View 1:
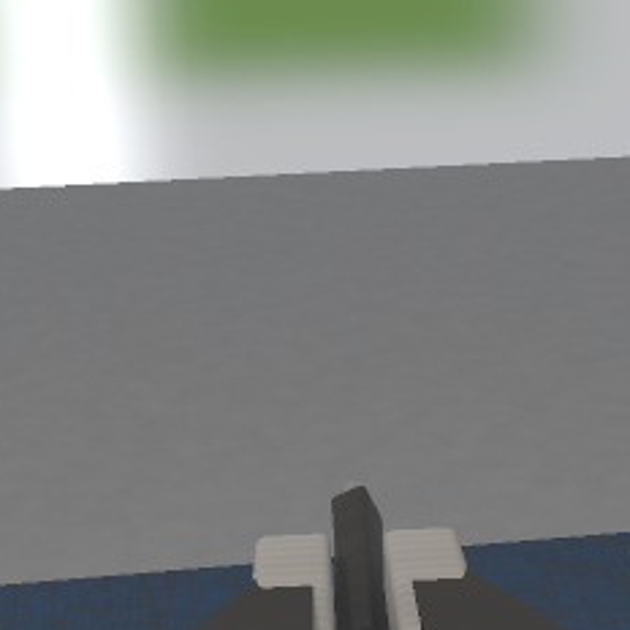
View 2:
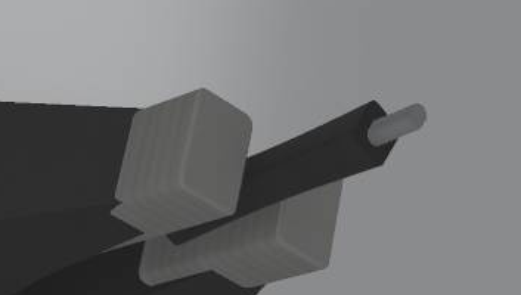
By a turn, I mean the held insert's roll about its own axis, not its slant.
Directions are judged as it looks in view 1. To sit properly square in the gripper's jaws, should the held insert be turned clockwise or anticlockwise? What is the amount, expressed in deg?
Clockwise, 23.8 deg
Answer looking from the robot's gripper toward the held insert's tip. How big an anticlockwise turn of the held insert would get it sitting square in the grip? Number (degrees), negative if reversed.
-23.8
